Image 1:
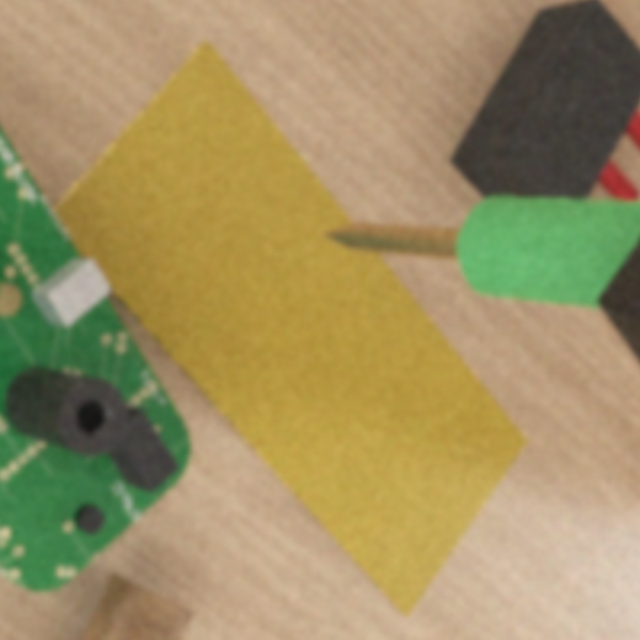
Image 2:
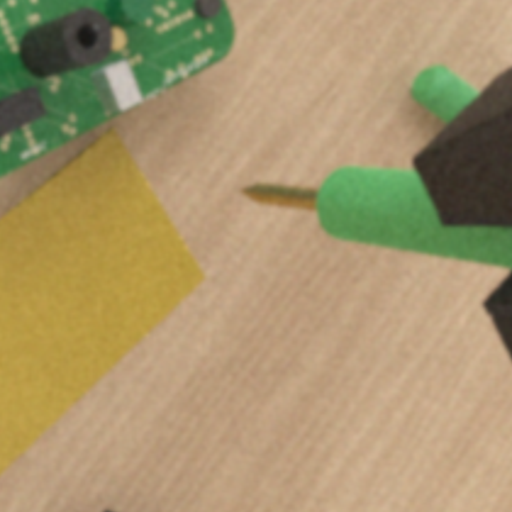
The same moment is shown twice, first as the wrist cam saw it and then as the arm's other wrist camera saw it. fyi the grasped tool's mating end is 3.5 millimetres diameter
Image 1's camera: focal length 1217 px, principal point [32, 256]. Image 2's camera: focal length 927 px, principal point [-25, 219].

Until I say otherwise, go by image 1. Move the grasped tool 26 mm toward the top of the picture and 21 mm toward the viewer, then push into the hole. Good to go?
No. That move goes the wrong way. Swing the grasped tool's rear end 3° toward the top of the picture and 6° toward the viewer, pivoting on its leading end. Move the grasped tool 26 mm toward the bottom of the picture and 21 mm toward the viewer. Then push it straight in.
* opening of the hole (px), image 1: [93, 417]
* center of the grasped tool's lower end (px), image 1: [325, 234]
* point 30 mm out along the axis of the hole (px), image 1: [227, 453]
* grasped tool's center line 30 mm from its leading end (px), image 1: [537, 249]
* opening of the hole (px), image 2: [88, 36]
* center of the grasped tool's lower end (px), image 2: [240, 190]
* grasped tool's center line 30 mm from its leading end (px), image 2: [375, 206]
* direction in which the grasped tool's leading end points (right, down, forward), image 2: [-0.34, -0.10, 0.94]
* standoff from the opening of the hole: 16 mm
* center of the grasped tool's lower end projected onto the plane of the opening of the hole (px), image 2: [180, 192]
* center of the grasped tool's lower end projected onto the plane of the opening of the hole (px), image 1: [248, 235]

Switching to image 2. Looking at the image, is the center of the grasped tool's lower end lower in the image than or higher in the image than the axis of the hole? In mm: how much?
lower, 30 mm

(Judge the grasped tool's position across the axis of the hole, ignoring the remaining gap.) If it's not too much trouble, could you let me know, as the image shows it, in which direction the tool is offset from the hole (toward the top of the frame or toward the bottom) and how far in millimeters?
Toward the bottom of the frame, 30 mm
